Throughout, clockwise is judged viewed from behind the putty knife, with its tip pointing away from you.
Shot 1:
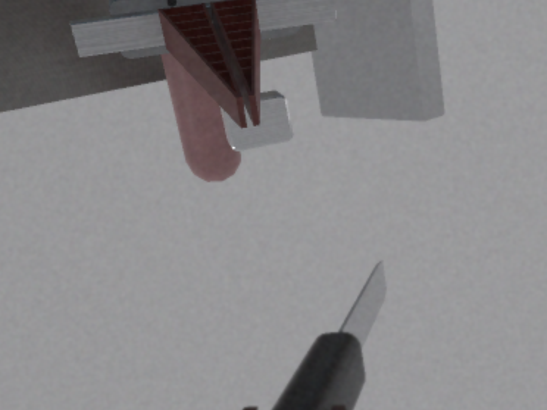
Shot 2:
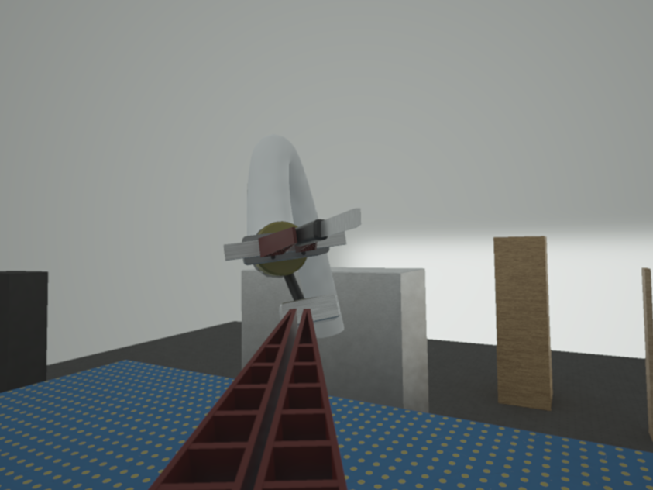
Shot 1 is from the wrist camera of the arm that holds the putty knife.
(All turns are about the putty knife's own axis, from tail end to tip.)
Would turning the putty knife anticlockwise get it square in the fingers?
No
